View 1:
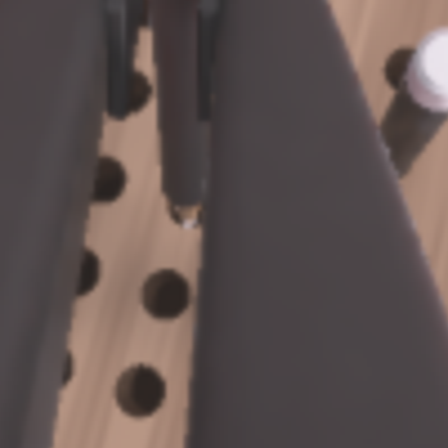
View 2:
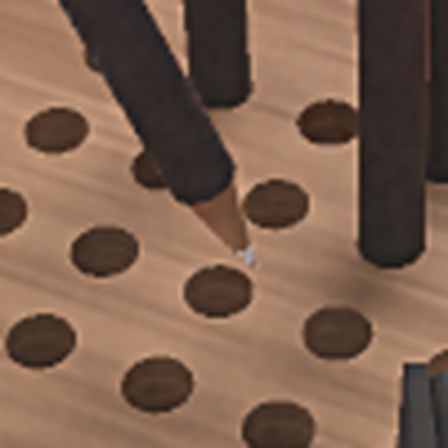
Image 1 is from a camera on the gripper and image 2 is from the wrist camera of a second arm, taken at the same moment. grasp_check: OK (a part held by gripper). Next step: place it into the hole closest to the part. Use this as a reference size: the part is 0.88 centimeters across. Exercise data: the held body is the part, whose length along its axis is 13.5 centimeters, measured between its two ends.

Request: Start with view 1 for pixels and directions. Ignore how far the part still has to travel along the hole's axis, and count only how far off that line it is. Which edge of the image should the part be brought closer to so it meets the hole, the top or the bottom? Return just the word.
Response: top
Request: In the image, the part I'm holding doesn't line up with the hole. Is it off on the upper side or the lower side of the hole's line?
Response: lower
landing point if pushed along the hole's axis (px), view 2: (255, 296)
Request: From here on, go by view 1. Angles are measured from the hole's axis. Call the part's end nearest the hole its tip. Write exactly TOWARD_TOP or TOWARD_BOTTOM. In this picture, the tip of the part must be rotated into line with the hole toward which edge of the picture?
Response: TOWARD_TOP
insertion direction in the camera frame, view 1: [-0.03, 0.33, 0.94]
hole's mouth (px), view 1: (190, 202)
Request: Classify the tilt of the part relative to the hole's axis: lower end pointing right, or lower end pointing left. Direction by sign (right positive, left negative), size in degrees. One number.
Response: -0.8
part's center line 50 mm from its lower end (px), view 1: (182, 81)
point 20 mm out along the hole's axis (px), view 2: (210, 186)
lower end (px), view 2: (253, 266)
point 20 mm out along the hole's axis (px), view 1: (185, 190)
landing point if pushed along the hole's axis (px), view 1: (189, 229)
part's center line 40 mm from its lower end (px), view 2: (120, 34)
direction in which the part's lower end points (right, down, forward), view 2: [0.38, 0.67, 0.63]
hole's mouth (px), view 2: (218, 291)
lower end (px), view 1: (188, 226)
